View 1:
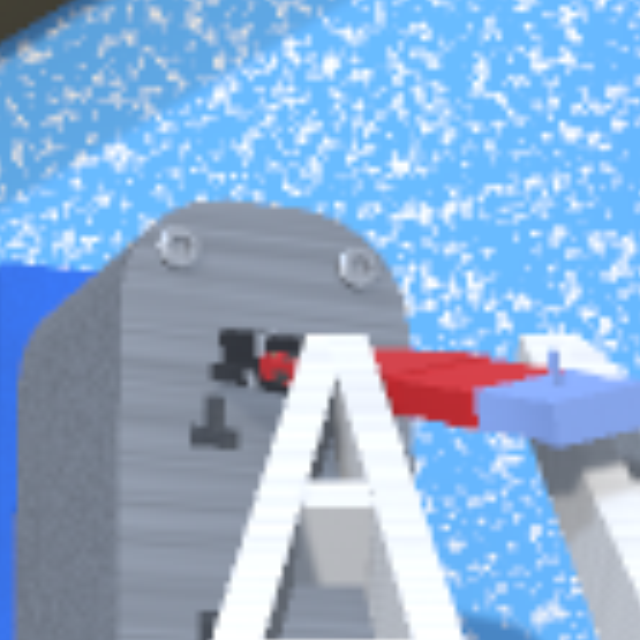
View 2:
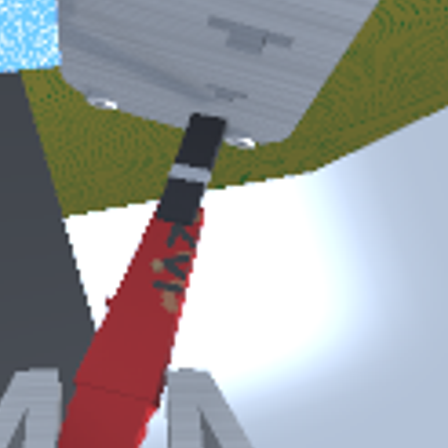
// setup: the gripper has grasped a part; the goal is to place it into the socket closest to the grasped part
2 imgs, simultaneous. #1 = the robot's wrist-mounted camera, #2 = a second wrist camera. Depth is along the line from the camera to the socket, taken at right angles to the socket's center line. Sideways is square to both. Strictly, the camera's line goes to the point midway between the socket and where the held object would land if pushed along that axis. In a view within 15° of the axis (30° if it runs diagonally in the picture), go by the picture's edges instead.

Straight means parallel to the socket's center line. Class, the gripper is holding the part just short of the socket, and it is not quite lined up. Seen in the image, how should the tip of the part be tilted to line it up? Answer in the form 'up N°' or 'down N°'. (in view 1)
down 17°
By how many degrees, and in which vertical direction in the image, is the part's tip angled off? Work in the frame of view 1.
17° up
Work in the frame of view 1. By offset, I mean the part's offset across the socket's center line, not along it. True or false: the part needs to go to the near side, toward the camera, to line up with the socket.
True
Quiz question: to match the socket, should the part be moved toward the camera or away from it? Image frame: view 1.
Toward it
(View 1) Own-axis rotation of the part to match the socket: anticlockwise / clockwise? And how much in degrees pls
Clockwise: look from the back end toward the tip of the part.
Hard to tell from this view: probably between 40° clockwise and 11° clockwise. A closer look or another angle would help.
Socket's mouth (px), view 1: (215, 421)
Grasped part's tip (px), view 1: (228, 352)
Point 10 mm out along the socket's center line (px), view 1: (259, 395)
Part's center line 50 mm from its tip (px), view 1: (548, 403)
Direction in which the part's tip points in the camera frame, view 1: [-0.33, -0.07, 0.94]
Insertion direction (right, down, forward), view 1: [-0.29, 0.25, 0.92]
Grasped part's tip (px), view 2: (211, 125)
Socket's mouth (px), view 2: (224, 94)
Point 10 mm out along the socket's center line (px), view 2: (202, 176)
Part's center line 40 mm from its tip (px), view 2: (103, 431)
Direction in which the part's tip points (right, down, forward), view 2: [0.32, -0.81, 0.49]
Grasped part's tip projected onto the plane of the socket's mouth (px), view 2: (217, 106)
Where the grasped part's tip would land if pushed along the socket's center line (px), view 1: (218, 359)
